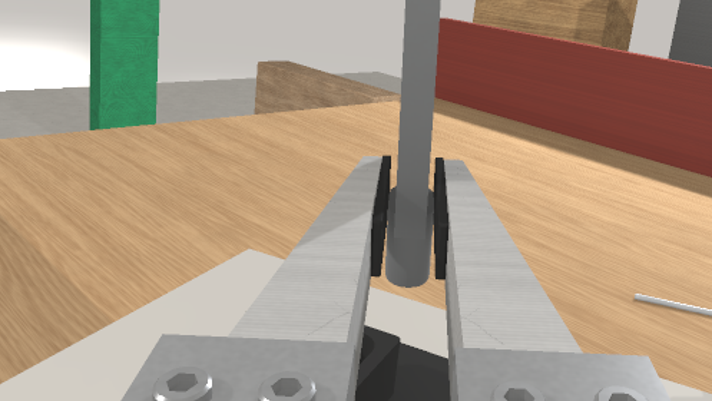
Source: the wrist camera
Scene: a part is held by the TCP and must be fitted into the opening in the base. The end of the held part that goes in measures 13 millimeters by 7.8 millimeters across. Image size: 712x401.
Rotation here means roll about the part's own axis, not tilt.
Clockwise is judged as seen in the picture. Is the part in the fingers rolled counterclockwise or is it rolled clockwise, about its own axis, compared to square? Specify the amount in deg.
0 degrees
